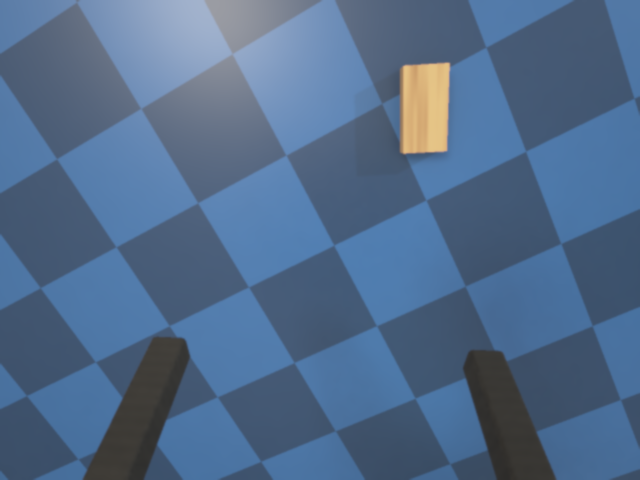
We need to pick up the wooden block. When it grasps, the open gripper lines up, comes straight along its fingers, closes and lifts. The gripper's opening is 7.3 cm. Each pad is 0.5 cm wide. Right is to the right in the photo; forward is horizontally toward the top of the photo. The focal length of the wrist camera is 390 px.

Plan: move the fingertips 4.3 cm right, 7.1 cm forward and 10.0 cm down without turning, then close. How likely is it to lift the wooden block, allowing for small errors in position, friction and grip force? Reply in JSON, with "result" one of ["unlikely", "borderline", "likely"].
{"result": "likely"}

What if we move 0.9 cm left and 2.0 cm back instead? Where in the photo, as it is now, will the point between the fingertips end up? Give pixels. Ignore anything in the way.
(291, 416)

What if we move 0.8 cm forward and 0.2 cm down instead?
(325, 322)
